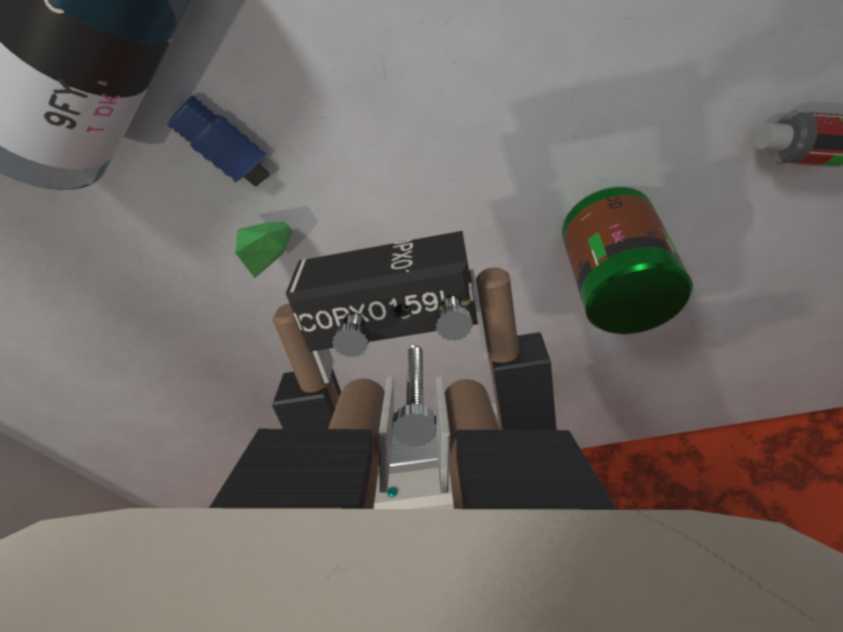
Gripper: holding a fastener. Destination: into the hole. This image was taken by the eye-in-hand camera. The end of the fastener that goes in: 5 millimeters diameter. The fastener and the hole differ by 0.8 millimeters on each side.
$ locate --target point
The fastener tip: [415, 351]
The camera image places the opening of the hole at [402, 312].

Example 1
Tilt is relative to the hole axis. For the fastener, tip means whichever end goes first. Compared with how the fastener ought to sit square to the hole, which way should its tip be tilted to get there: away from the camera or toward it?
Toward it

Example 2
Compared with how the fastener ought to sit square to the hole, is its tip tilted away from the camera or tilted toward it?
Away from the camera
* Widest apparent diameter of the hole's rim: 19 px
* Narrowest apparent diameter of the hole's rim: 15 px
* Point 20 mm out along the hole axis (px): [401, 347]
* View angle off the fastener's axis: 35°
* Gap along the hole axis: 21.6 mm
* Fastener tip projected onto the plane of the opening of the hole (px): [415, 313]
